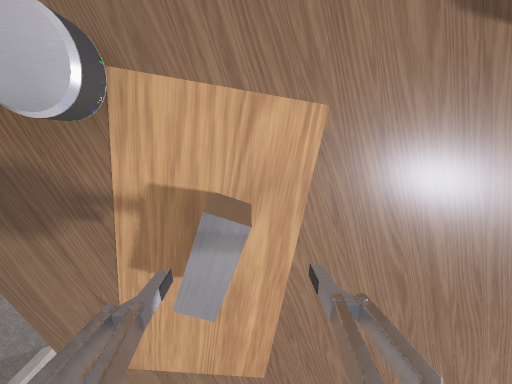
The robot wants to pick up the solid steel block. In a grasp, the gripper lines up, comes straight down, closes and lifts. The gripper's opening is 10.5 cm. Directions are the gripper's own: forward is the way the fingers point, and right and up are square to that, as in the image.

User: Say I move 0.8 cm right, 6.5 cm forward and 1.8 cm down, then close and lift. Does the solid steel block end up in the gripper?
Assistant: No

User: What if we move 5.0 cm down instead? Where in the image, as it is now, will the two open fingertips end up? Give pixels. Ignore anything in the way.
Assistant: (181, 324) and (305, 319)

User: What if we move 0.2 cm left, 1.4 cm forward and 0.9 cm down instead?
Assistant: (178, 271) and (300, 267)
